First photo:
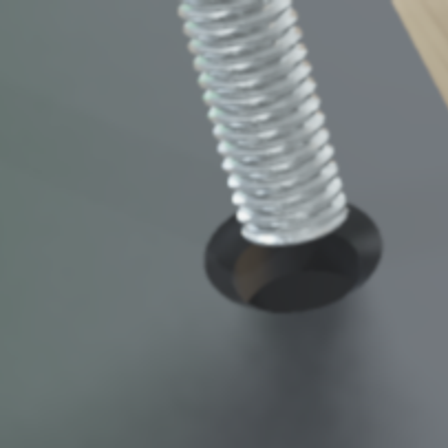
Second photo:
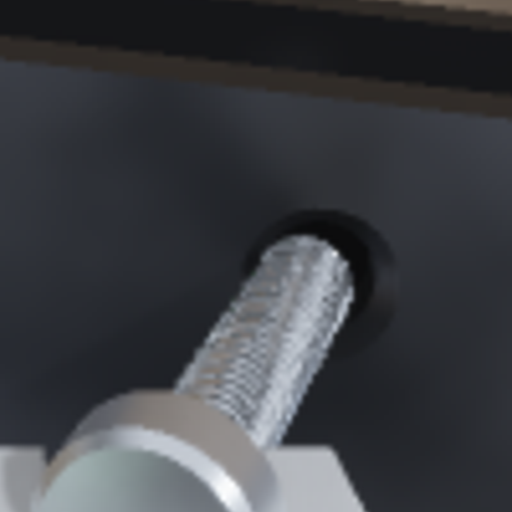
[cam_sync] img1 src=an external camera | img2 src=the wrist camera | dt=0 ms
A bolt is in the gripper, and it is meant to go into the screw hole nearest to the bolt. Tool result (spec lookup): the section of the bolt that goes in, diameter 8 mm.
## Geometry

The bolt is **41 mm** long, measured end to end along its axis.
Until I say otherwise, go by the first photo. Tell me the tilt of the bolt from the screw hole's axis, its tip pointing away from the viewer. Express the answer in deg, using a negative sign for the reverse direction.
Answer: -18

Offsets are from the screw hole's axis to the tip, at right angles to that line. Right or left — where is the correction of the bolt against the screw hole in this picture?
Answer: Left

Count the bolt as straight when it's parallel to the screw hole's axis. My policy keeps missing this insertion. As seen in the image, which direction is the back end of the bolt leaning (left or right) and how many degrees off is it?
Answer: Left, 4 degrees

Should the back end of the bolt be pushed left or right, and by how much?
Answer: Right, 4°

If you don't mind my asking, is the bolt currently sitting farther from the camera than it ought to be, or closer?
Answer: farther

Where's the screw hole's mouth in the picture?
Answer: (293, 252)

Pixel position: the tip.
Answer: (296, 224)

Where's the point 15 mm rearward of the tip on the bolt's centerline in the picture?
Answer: (241, 27)

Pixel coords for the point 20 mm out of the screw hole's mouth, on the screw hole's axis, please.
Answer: (245, 25)

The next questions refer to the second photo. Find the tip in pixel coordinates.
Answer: (305, 281)

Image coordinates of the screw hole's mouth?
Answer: (320, 286)

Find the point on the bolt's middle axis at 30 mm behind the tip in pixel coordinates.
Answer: (196, 465)

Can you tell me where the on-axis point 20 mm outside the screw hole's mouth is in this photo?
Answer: (345, 412)

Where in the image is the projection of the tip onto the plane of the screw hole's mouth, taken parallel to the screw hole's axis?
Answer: (304, 274)

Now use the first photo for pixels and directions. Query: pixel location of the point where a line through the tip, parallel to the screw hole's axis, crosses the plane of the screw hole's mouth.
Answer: (299, 237)
